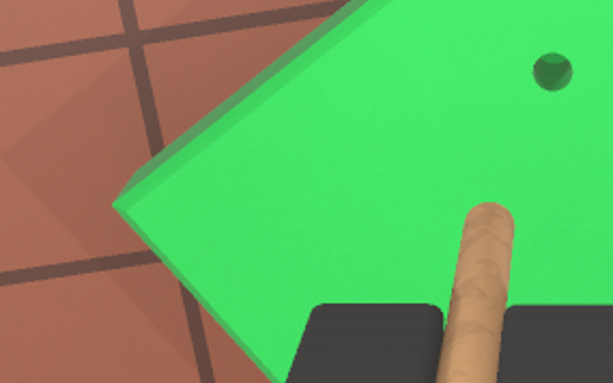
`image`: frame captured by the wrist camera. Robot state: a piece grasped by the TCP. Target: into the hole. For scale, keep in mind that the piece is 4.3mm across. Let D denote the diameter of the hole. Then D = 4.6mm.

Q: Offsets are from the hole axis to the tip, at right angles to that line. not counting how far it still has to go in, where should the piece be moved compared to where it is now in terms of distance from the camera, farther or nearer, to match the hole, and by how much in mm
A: farther, 0.8 mm
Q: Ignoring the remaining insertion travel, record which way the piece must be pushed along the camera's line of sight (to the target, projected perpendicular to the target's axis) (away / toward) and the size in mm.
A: Away, 0.8 mm
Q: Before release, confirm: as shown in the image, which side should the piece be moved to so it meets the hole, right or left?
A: Right
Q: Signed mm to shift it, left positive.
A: -4.8 mm
